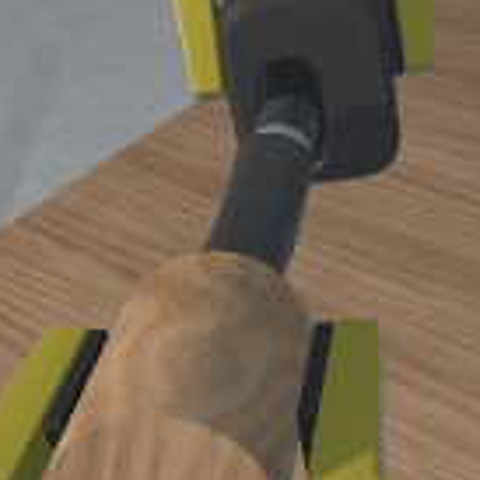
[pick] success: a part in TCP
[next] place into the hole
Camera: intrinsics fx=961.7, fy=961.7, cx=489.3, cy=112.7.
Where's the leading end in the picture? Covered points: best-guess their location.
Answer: [284, 147]
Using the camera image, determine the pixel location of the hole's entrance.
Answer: [294, 116]
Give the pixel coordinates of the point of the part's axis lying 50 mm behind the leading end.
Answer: [208, 377]
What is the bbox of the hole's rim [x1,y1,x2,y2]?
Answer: [258, 58, 328, 170]
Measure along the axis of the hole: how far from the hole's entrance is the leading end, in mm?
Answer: 5.9 mm
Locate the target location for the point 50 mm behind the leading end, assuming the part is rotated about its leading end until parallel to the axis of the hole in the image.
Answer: [273, 368]
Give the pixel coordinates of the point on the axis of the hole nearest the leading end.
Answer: [293, 134]
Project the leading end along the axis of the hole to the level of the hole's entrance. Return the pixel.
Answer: [285, 129]
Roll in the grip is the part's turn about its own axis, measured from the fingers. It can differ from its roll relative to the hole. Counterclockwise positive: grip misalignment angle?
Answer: -18°
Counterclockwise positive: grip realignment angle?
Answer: +18°
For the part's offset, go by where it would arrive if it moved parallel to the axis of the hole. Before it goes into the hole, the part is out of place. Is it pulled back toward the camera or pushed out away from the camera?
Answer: Pushed out
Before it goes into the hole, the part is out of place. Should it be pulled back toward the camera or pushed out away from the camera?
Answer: Pulled back
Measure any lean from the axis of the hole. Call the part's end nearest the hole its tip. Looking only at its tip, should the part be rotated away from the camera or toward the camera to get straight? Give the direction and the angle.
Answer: Away from the camera, 2°
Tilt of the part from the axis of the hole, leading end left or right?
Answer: right
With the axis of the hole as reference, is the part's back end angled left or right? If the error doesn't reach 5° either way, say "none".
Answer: left
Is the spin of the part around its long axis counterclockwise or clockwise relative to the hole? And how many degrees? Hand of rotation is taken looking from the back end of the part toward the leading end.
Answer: clockwise, 19°
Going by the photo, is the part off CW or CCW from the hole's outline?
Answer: It's off 19° CW.
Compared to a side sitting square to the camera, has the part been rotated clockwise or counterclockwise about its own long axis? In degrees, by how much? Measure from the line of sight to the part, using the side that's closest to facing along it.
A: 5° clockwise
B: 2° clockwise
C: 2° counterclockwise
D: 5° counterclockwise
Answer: D
